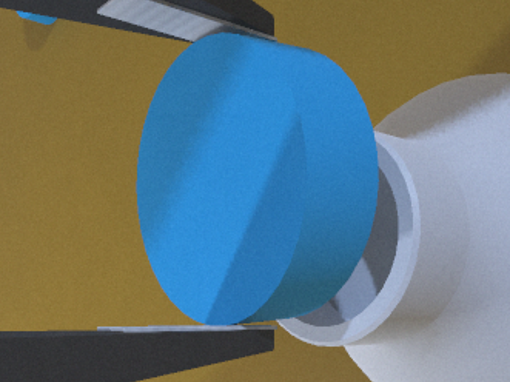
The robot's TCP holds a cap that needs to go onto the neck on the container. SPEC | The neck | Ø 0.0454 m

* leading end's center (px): x=276, y=187
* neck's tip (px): x=322, y=236
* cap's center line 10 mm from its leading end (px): x=235, y=185
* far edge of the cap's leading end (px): x=201, y=179
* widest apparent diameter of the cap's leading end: 270 px
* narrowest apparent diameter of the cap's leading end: 177 px
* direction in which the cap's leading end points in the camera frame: [0.80, -0.08, 0.60]
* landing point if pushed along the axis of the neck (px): x=324, y=195
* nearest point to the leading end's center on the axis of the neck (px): x=275, y=231
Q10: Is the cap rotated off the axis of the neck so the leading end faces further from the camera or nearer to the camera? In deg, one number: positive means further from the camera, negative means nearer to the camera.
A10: -2
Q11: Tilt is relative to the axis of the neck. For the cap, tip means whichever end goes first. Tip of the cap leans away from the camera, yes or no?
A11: No
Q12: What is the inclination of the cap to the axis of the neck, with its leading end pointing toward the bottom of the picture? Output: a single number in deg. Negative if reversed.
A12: -5
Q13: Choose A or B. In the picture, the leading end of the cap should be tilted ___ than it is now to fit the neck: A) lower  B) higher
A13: A
